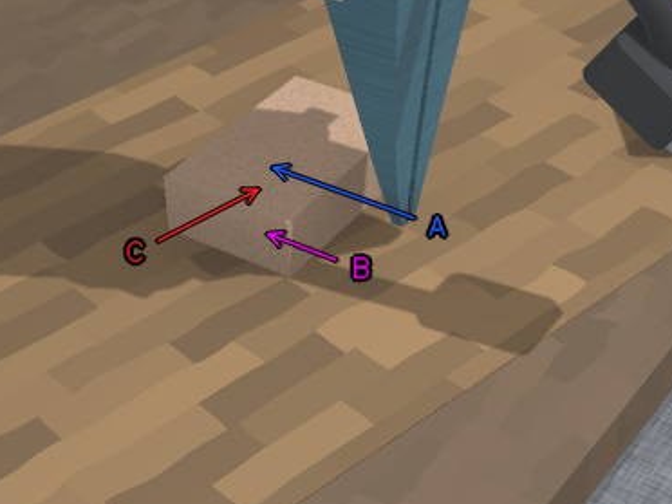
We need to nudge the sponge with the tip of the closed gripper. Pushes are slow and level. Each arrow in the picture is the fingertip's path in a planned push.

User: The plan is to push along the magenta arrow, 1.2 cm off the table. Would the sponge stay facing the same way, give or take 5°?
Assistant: No
